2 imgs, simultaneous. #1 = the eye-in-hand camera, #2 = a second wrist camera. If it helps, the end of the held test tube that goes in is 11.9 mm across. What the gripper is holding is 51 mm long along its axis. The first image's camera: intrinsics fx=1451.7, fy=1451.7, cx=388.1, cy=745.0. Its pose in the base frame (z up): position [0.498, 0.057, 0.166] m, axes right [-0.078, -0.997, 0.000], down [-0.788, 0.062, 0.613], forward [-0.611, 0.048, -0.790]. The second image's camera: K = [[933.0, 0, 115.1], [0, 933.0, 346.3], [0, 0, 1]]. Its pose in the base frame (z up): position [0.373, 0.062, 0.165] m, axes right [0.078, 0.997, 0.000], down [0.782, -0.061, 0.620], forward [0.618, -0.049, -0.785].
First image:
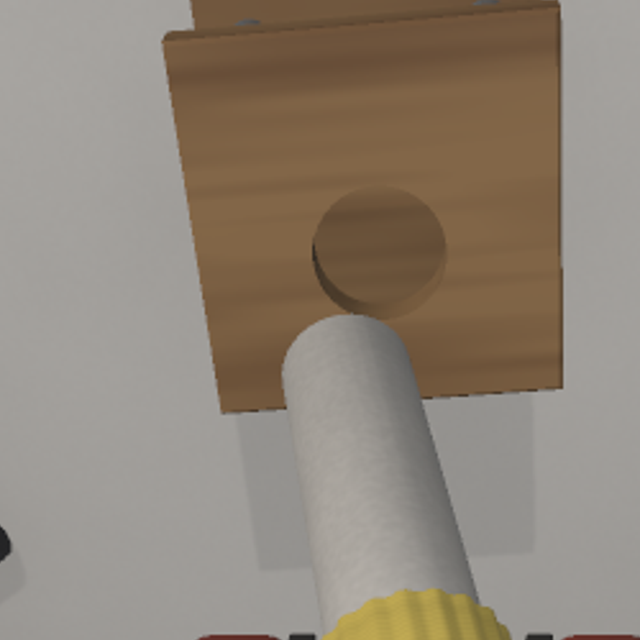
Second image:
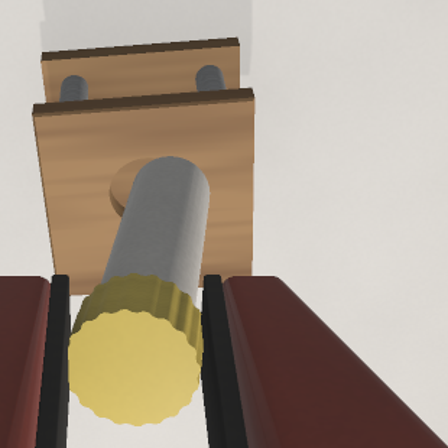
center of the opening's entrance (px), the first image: [379, 254]
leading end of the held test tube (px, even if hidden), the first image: [345, 368]
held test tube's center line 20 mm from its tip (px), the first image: [372, 491]
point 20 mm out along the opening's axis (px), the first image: [378, 335]
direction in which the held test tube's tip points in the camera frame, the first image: [-0.14, -0.69, 0.71]
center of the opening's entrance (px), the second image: [147, 192]
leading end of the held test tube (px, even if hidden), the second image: [171, 191]
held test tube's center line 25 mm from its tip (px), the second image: [155, 263]
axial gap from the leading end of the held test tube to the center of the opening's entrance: 11 mm
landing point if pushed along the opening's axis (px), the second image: [168, 157]
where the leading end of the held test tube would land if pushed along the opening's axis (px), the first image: [348, 321]

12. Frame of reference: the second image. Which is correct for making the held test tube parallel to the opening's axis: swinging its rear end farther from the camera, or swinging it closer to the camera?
farther

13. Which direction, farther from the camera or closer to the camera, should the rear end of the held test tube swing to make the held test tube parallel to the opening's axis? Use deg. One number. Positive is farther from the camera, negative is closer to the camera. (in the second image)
+7

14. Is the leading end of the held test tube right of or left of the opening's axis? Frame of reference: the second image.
right

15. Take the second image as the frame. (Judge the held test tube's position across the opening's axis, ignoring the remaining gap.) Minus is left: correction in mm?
-4 mm

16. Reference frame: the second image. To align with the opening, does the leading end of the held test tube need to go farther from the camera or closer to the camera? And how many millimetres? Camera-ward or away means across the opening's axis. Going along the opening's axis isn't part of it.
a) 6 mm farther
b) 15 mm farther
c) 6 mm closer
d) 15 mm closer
a

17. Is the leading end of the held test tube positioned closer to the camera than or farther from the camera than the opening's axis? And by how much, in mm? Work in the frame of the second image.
6 mm closer
